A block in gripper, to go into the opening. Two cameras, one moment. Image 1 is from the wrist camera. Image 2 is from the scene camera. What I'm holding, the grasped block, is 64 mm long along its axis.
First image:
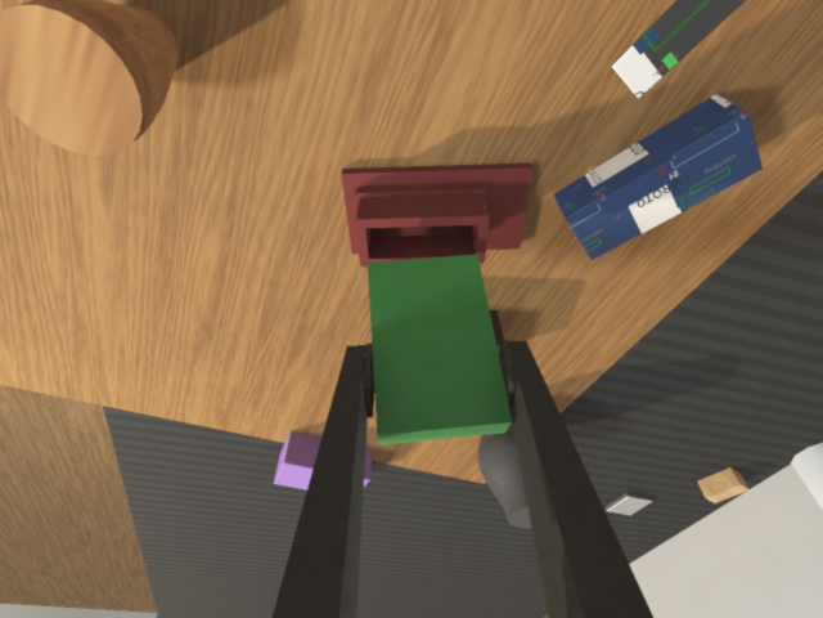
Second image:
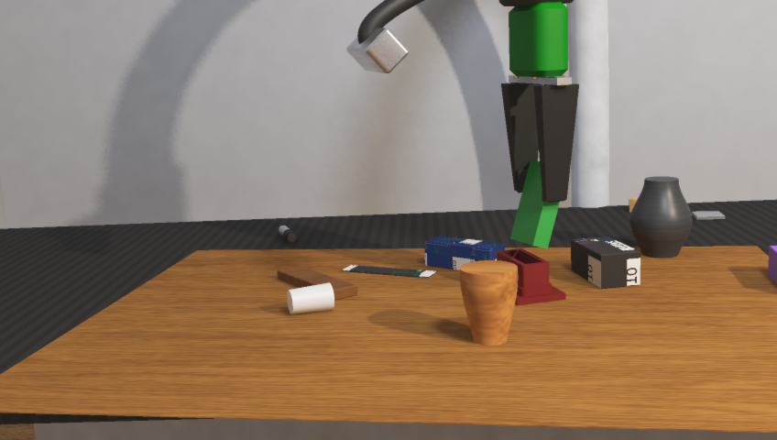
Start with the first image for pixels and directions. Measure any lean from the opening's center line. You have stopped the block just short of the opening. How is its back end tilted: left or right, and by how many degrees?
Right, 3.3°
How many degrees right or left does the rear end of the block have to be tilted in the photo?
3.3° left.
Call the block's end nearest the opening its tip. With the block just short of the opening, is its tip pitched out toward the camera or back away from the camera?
Out toward the camera
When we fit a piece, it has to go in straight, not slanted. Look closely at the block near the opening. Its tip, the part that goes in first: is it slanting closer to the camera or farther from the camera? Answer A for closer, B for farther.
A
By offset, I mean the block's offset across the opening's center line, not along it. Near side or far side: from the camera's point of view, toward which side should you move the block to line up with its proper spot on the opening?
Near side
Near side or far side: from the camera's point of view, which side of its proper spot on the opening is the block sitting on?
Far side
